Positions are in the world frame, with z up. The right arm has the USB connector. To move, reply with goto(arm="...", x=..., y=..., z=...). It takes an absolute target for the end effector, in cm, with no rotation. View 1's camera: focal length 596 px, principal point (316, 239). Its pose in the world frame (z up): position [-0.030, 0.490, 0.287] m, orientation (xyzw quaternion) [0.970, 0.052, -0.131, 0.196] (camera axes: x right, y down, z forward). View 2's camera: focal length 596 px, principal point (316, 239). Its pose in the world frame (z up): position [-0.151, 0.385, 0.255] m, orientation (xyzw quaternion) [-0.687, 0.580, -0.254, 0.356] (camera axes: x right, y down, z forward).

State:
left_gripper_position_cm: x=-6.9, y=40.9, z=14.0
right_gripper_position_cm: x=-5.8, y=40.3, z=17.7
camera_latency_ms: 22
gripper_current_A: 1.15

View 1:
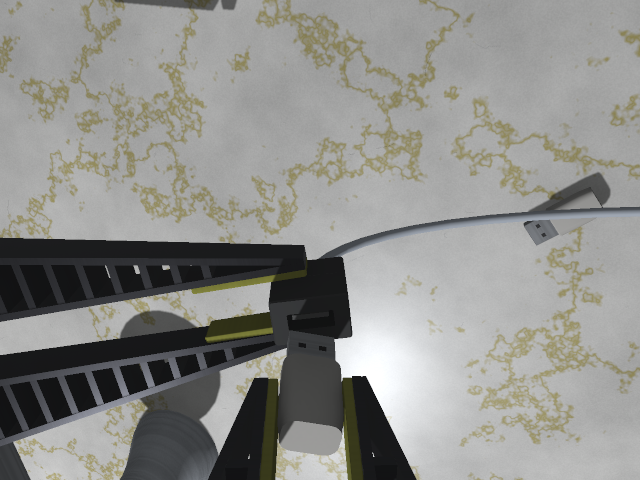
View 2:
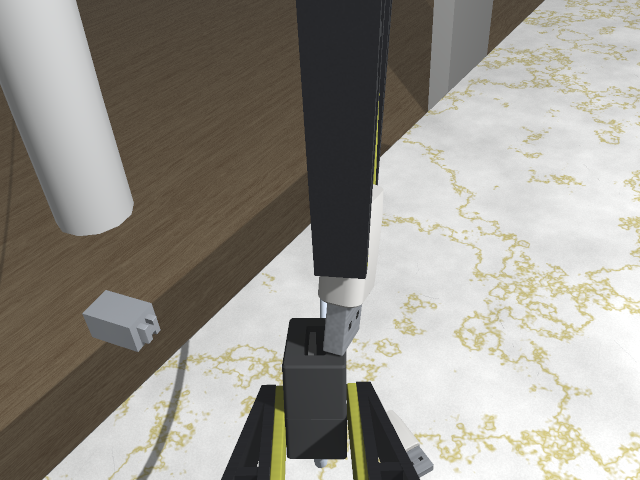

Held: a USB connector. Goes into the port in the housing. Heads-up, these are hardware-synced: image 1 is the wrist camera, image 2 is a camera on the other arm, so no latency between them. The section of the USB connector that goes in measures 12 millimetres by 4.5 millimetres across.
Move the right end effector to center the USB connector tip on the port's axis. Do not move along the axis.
goto(arm="right", x=-5.8, y=40.9, z=17.7)
